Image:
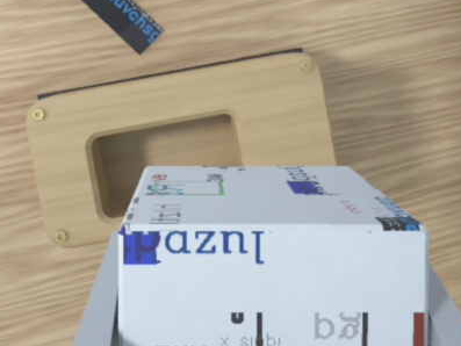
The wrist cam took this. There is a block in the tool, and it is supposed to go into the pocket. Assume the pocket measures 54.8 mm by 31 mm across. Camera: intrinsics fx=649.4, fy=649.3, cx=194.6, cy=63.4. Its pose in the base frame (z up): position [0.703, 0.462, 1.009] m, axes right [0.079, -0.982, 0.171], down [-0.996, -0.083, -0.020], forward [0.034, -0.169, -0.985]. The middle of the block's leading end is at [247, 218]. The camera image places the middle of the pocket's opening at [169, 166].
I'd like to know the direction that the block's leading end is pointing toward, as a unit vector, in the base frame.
[0.06, -0.17, -0.98]
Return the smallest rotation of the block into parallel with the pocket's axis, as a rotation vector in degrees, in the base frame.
[2, 1, 0]
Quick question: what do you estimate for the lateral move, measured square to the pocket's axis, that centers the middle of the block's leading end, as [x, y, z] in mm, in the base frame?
[-3.0, 18.9, -2.7]
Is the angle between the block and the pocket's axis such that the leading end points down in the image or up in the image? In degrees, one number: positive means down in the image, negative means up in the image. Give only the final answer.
-1.2
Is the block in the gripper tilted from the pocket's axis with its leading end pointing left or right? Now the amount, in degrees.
right, 2.1°
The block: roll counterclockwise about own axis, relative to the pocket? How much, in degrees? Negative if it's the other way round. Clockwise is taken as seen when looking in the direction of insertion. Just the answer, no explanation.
-10.2
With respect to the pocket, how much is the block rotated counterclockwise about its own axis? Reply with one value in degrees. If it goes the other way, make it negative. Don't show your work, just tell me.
-10.2
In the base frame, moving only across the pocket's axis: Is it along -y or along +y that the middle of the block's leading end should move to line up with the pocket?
+y
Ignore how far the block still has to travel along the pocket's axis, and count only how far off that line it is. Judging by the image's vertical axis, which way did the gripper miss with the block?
Up
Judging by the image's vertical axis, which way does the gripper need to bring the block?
Down
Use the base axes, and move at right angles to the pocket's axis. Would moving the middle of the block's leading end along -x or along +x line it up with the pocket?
-x
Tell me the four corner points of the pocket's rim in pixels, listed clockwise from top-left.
[88, 139], [234, 112], [248, 194], [103, 221]
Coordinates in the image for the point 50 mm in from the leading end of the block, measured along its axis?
[271, 299]
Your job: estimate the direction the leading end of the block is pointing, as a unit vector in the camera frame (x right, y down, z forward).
[0.00, -0.03, 1.00]
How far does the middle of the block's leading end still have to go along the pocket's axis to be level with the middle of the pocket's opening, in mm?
Unclear when looking along the axis: roughly 73 to 98 mm. A side view would settle it.
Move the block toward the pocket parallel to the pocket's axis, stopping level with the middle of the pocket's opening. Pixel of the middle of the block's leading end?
[220, 162]
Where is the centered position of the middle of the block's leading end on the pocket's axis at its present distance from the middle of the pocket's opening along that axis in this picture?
[167, 225]
